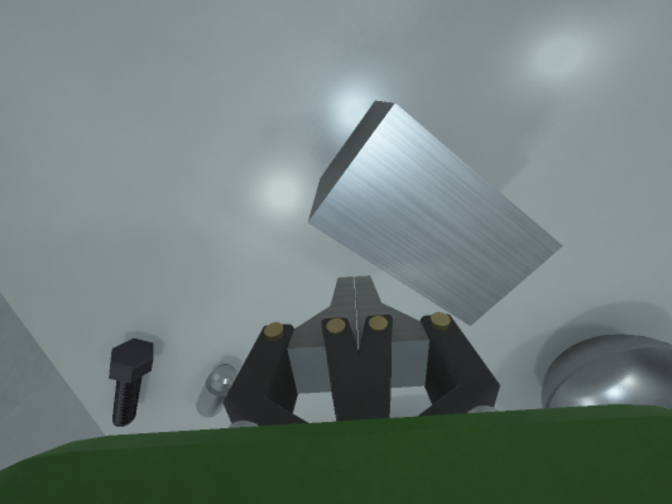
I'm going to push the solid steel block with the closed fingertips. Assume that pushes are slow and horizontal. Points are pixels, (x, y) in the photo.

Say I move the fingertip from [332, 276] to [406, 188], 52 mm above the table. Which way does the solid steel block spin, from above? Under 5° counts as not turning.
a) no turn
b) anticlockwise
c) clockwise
c
